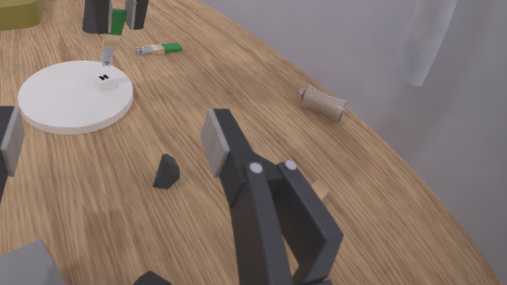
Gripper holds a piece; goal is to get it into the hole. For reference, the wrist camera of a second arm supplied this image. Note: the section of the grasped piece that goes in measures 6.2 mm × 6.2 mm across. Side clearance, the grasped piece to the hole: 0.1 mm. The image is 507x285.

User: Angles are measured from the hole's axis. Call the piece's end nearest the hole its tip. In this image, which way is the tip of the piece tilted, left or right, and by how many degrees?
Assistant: Left, 15 degrees
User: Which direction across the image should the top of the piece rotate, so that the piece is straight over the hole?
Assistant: Left
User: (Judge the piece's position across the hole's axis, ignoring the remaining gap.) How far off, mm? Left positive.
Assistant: -1.5 mm
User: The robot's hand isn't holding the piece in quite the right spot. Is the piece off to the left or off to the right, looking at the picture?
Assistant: It's off to the right.
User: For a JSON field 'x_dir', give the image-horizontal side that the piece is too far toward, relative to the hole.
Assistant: right
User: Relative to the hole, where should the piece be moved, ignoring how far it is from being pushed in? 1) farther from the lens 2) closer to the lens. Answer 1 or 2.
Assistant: 2
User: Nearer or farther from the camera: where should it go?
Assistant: nearer
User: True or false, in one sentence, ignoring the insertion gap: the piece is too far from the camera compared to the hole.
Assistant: True, it is too far from the camera.
